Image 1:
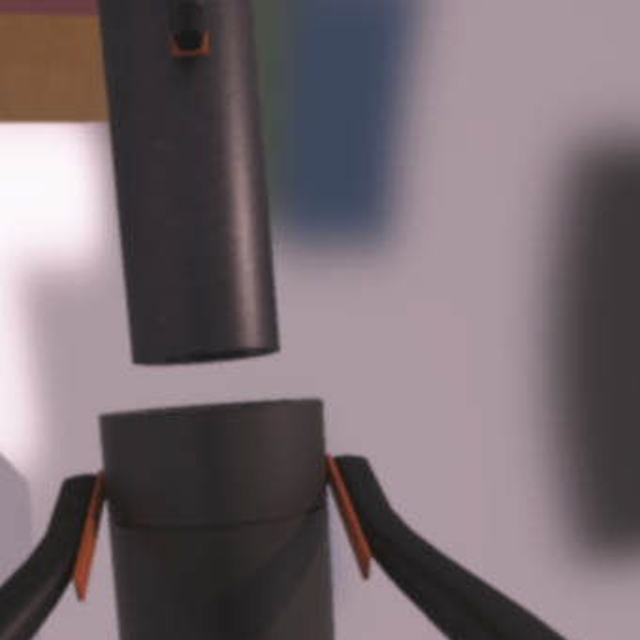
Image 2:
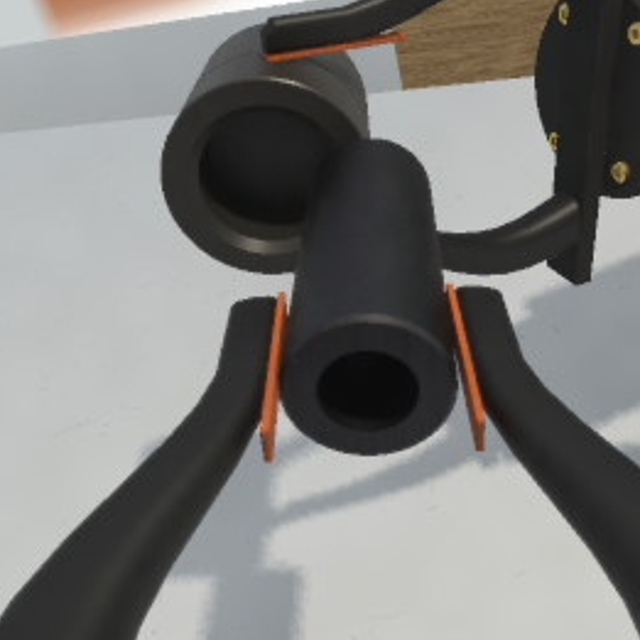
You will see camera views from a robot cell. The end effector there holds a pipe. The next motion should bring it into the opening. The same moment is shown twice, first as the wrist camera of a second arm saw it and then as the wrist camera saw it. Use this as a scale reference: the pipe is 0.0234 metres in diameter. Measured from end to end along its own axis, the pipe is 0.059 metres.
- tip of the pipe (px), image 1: (206, 357)
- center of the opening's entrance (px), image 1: (210, 406)
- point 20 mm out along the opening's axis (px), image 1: (203, 300)
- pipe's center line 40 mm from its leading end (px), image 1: (183, 94)
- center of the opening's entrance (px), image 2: (267, 183)
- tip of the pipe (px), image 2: (370, 195)
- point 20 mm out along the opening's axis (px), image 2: (258, 227)
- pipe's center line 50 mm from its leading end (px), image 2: (368, 350)
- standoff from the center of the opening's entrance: 8 mm
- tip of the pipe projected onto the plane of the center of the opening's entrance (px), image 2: (368, 178)
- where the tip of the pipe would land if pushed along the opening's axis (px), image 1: (210, 409)
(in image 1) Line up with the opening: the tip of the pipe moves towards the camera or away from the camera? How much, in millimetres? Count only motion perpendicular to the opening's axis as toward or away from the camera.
away, 20 mm
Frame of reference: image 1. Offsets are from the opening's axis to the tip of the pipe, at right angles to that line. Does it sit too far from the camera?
No.
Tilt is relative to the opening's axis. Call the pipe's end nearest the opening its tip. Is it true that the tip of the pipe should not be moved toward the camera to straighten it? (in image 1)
Yes
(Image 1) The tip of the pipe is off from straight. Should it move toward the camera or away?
away
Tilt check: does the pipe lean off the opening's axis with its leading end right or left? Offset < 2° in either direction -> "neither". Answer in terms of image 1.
neither
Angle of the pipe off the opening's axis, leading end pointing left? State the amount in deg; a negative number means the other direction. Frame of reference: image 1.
-1
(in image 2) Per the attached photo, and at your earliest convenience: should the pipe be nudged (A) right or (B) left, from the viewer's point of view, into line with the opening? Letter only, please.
B
